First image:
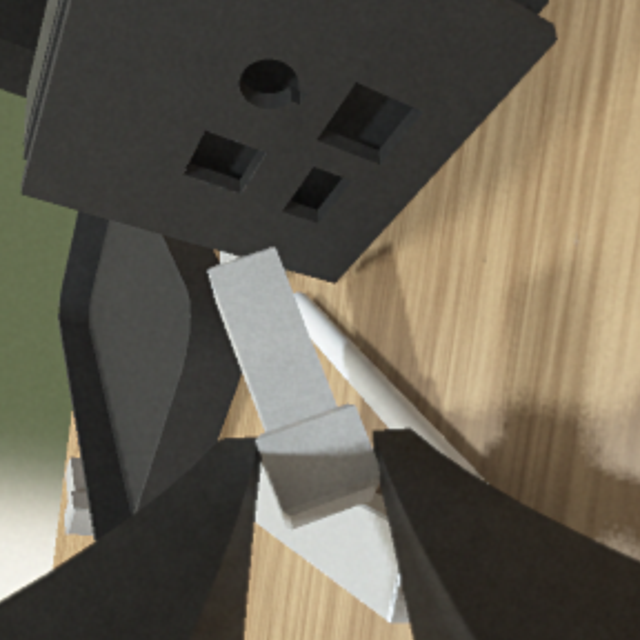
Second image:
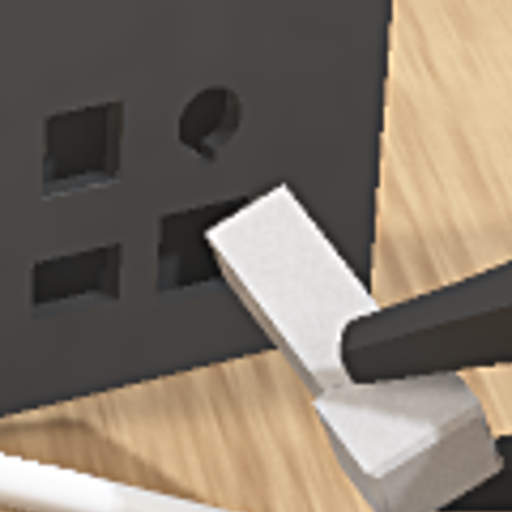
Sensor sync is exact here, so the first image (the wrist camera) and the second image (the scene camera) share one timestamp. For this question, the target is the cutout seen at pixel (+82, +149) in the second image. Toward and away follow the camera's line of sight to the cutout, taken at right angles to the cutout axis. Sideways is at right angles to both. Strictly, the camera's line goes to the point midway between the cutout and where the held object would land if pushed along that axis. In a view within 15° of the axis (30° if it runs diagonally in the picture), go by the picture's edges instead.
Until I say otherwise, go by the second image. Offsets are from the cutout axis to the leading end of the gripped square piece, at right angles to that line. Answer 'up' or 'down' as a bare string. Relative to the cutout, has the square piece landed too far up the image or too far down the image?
up
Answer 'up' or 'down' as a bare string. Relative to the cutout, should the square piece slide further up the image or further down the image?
down
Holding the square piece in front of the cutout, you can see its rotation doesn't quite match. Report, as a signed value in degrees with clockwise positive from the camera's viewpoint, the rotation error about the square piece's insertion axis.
-30 degrees
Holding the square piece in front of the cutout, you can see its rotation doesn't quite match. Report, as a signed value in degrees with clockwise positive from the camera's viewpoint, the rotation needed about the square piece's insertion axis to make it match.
+30 degrees
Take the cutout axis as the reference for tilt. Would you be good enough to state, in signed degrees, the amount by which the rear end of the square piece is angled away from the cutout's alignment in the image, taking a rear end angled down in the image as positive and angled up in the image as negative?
+14°
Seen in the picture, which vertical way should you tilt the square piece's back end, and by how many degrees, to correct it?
Up, 14°
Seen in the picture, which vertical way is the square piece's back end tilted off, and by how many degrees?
Down, 14°
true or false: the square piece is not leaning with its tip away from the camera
true
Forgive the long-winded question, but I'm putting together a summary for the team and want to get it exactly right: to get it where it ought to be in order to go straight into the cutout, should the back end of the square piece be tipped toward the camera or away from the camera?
Toward
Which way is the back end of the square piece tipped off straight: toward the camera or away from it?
The back end is tipped away from the camera.
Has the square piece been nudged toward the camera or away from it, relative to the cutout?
Away from it
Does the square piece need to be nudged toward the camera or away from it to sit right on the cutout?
Toward it
